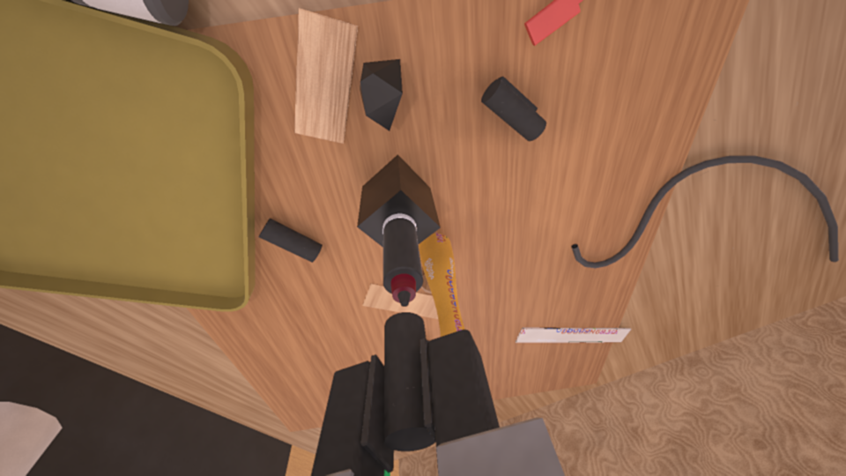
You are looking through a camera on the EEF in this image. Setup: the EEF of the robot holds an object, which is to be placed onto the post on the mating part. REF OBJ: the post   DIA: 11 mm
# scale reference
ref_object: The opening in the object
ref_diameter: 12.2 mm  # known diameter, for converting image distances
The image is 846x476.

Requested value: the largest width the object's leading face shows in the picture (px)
40
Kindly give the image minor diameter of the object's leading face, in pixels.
26
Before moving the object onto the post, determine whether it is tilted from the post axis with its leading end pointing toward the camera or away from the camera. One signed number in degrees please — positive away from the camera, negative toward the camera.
0
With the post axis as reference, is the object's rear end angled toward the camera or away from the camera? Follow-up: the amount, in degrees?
0 deg
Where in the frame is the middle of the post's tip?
x=404, y=304
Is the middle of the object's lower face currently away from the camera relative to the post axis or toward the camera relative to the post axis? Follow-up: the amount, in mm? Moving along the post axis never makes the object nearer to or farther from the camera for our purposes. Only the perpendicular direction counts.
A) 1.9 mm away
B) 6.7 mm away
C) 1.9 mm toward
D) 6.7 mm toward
C
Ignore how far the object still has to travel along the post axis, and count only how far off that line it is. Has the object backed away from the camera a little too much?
No
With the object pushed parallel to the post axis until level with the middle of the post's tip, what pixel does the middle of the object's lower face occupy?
x=402, y=300
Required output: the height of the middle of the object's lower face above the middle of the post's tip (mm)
11.8
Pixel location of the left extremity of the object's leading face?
x=384, y=326
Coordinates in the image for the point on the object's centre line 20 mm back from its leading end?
x=407, y=375
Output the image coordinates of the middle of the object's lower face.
x=404, y=324
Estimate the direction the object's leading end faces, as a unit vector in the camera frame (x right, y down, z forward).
[-0.10, -0.58, 0.81]
